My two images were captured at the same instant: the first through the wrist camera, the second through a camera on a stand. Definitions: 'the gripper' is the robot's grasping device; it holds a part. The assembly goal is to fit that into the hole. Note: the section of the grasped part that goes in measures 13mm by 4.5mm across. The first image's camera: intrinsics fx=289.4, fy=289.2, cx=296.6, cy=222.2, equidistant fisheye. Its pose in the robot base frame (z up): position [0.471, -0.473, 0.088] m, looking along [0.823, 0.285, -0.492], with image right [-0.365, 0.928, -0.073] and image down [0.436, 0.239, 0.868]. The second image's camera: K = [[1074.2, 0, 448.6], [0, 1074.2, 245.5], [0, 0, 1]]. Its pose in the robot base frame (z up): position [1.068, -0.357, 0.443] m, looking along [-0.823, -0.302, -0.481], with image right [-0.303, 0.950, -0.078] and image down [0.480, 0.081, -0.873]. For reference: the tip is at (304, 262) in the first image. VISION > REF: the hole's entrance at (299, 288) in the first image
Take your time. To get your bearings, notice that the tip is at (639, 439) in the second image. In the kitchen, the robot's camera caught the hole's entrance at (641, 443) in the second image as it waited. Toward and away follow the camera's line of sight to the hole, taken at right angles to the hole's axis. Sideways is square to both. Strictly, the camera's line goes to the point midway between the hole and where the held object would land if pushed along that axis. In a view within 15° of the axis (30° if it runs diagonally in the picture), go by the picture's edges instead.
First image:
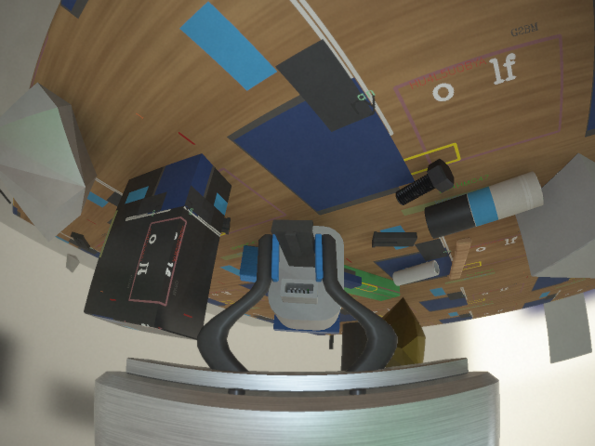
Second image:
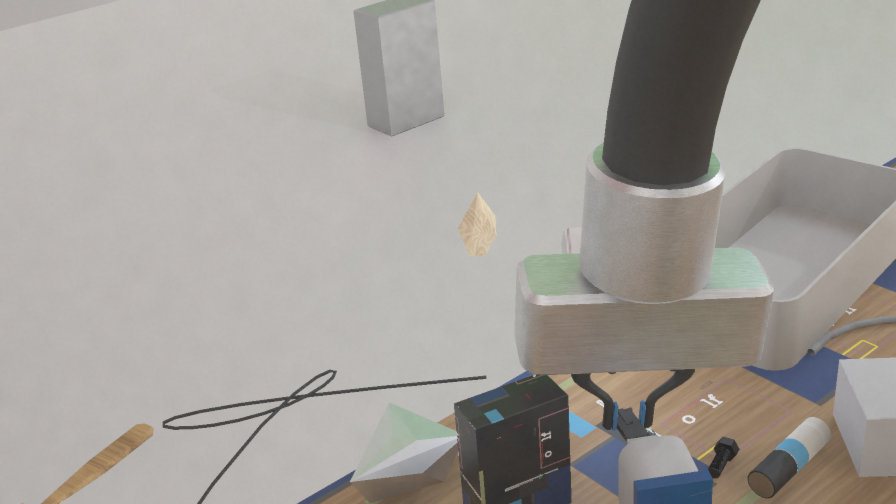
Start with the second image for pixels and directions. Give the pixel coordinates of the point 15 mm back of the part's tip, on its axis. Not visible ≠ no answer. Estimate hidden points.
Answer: (629, 425)

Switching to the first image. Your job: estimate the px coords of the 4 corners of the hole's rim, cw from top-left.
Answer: (285, 282), (313, 284), (313, 293), (284, 292)

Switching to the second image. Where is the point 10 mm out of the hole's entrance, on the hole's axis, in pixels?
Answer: (636, 432)

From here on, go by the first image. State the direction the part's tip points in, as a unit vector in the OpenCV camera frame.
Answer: [0.17, 0.56, 0.81]

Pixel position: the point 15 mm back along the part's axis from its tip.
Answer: (298, 245)

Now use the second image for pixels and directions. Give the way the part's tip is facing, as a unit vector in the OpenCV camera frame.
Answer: [0.23, 0.38, -0.89]

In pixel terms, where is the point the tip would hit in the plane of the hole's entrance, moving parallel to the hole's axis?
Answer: (645, 453)

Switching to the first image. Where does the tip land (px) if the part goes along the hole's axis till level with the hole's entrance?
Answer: (305, 272)

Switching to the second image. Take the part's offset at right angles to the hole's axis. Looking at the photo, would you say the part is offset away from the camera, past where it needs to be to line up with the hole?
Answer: Yes

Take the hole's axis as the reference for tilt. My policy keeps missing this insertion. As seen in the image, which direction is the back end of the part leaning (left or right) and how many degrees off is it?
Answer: Left, 8 degrees

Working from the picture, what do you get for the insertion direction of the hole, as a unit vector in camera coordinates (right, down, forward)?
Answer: [0.13, 0.47, -0.87]

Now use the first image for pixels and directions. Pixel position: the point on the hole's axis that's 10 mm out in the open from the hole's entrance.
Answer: (297, 281)

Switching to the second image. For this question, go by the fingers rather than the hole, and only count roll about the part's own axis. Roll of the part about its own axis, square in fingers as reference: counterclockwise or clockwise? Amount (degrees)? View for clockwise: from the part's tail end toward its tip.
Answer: 8° clockwise

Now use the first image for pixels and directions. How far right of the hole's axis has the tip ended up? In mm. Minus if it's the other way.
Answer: 4
